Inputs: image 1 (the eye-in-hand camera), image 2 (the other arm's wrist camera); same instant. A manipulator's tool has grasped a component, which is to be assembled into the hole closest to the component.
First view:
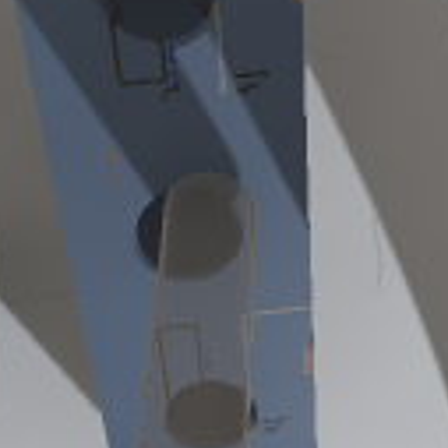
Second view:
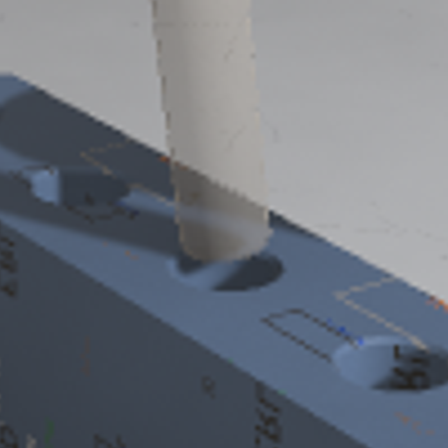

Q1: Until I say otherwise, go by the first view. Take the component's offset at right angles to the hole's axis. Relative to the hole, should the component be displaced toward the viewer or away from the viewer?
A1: Away from the viewer
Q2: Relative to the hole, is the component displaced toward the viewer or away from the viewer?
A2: Toward the viewer
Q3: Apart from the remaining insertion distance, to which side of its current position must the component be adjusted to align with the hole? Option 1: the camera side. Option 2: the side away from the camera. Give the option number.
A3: 2
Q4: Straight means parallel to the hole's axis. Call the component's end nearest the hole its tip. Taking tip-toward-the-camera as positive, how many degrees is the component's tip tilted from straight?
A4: -4 degrees
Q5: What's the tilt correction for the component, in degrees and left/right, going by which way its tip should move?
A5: 8° left
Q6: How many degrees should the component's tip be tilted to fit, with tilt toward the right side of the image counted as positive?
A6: -8°
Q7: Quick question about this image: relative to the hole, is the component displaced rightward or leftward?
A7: It's displaced rightward.
